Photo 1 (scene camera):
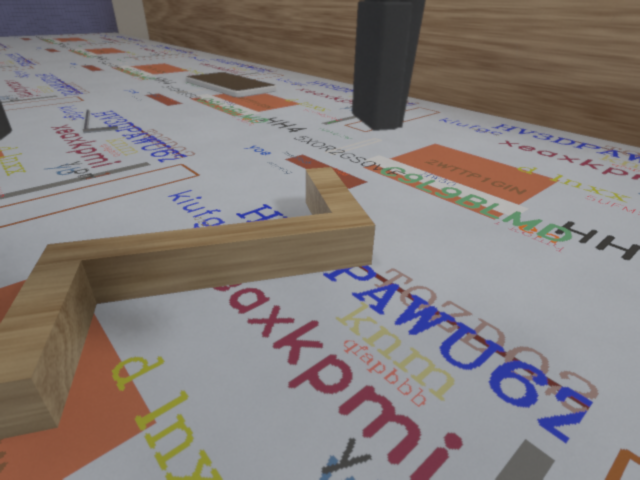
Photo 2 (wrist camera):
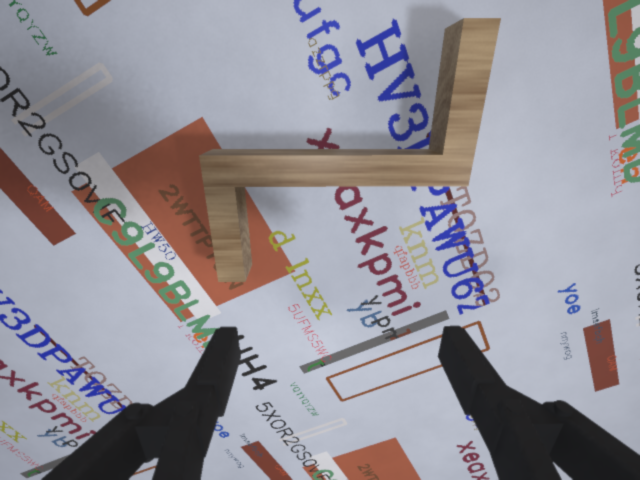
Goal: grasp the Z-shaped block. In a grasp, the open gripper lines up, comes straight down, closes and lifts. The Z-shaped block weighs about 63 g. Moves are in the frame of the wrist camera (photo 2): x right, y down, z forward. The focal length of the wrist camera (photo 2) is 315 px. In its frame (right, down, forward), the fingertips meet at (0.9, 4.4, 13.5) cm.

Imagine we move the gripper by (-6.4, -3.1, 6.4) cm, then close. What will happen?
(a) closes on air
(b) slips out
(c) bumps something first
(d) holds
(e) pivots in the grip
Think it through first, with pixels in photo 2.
Open fingertips: (163, 259) and (300, 259)
Their height above the table: 1.6 cm
Way in: clear.
The fingers overlap it by 0.7 cm from their tips.
Width at the pads: 1.6 cm
Once gripped, the pads press on it head-on.
Weight: about 63 g
Center of mass: (335, 167), 8.6 cm horizontally from the middle of where it's gripped
The pads can hold that.
Answer: d

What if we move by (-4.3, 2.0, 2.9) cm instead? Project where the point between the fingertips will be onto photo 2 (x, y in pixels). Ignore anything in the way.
(253, 363)

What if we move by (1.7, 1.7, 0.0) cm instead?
(379, 381)

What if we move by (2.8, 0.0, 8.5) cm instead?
(372, 302)

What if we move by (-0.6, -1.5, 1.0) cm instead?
(325, 301)
